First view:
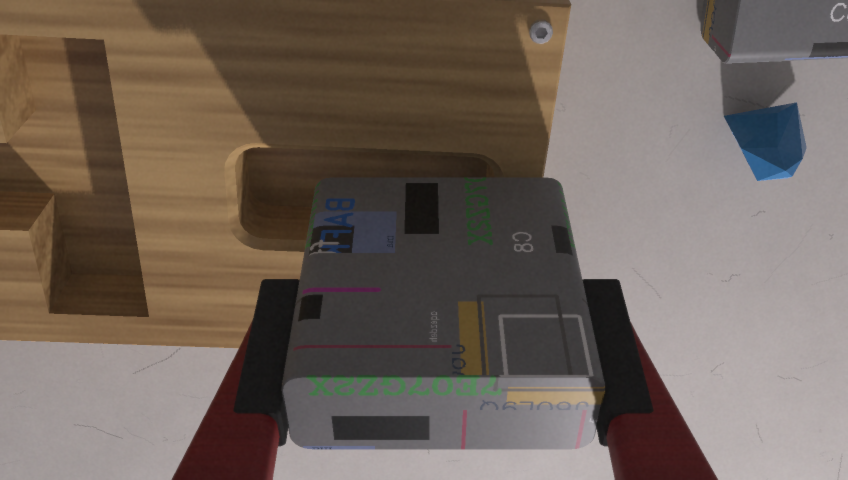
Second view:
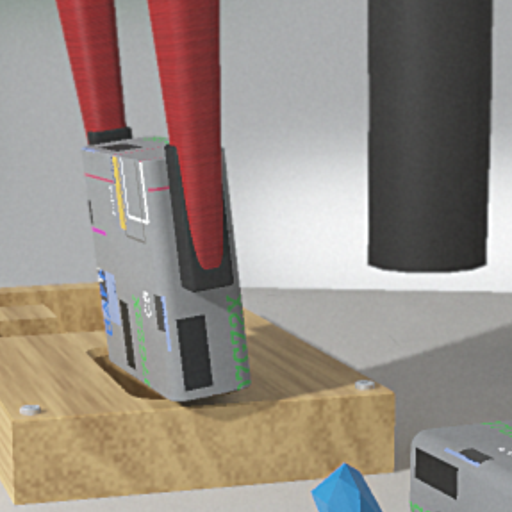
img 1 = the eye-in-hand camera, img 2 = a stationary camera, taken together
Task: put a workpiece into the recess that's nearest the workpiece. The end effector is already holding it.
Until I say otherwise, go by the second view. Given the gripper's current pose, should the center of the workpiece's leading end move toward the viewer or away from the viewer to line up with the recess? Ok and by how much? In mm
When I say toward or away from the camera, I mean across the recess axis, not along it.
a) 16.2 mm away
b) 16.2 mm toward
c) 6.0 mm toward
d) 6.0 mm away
a
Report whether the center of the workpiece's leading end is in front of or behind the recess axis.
in front
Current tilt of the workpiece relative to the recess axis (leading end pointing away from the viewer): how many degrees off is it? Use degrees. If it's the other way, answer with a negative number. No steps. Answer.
1
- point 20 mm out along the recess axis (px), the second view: (158, 293)
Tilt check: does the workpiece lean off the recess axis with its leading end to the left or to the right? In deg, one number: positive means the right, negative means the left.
6
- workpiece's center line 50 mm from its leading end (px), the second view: (151, 173)
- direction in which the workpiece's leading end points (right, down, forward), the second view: [0.14, 0.97, 0.21]
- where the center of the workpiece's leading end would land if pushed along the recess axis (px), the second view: (176, 383)
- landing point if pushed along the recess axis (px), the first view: (438, 206)
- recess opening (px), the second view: (159, 369)
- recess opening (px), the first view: (364, 203)
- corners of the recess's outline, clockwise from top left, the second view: (89, 349), (173, 343), (239, 391), (142, 398)
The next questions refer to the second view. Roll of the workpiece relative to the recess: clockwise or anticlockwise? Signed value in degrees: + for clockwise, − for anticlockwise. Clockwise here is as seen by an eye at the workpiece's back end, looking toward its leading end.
-3
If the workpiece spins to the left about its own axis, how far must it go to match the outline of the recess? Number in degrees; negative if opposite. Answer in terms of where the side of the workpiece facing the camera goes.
3
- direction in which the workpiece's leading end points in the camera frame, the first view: [0.00, -0.65, 0.76]
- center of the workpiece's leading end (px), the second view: (176, 371)
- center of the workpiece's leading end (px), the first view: (438, 213)
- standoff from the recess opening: 3.0 mm
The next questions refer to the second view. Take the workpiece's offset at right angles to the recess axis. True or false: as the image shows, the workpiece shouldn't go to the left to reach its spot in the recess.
False
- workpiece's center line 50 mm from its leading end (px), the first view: (442, 386)
